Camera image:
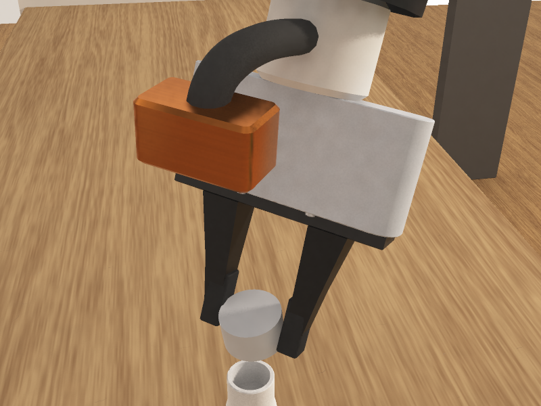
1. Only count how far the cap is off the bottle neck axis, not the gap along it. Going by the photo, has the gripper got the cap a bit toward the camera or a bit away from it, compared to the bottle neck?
A bit toward the camera, 3.2 mm.
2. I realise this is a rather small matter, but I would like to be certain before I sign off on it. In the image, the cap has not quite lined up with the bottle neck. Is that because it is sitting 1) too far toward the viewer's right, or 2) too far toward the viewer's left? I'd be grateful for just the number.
1
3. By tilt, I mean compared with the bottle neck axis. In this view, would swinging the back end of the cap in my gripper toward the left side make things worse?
Yes
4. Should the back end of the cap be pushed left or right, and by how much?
Right, 7°
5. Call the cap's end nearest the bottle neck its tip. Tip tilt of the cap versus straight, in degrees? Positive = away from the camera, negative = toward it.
+7°
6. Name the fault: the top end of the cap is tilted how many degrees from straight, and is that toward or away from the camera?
7 degrees toward the camera
